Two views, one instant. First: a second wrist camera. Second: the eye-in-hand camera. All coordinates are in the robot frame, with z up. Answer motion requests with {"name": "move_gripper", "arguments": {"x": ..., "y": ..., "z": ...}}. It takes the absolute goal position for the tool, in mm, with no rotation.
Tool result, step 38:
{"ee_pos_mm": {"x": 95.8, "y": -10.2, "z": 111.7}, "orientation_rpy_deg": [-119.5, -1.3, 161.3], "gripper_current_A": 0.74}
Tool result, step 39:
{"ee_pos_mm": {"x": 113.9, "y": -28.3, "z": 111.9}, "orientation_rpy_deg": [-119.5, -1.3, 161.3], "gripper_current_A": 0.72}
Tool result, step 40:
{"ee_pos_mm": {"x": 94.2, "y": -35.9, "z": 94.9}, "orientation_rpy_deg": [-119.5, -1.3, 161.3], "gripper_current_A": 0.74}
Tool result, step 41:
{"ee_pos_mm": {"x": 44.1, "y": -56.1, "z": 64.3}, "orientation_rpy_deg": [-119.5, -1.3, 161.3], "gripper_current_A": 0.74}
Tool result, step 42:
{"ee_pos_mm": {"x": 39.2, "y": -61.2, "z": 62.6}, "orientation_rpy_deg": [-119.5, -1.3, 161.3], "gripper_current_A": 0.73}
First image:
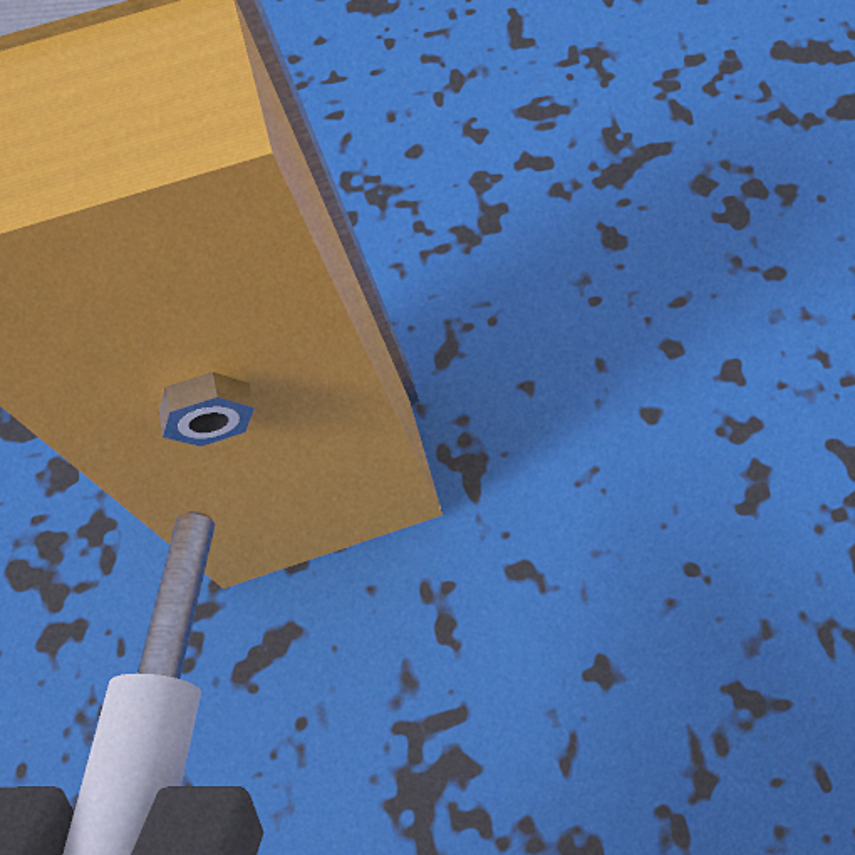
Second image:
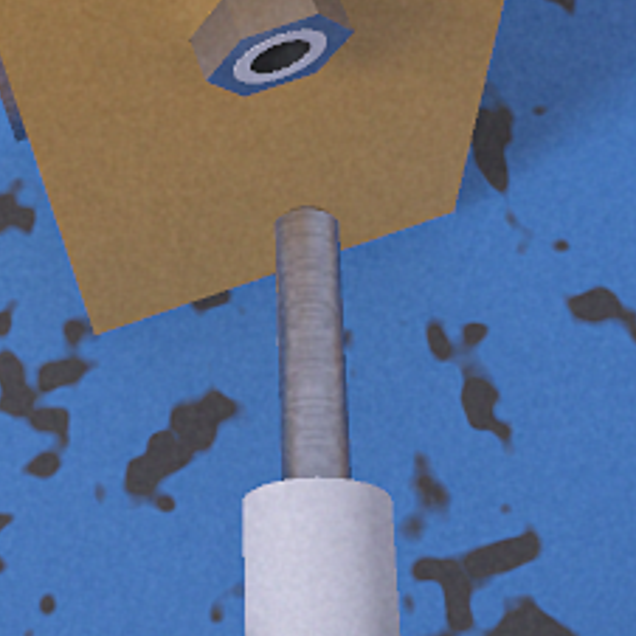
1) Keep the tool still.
{"name": "move_gripper", "arguments": {"x": 39.2, "y": -61.2, "z": 62.6}}

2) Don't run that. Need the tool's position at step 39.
{"x": 113.9, "y": -28.3, "z": 111.9}
